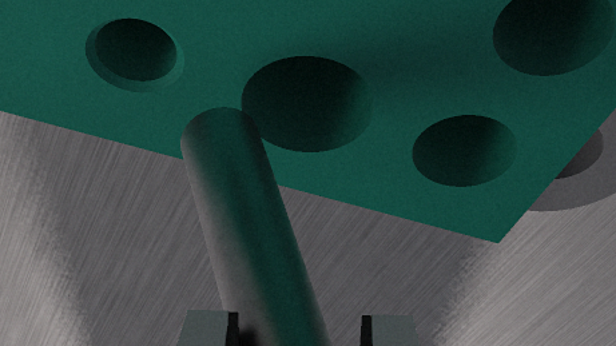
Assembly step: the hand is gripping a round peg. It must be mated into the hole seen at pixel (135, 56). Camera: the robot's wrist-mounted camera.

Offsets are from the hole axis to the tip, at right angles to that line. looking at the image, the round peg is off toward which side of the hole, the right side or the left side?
the right side
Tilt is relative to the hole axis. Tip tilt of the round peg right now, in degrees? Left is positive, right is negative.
+13.6°
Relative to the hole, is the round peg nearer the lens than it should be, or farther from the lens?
Farther
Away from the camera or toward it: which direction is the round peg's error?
Away from the camera.
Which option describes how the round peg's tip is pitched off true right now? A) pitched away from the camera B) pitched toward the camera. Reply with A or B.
A
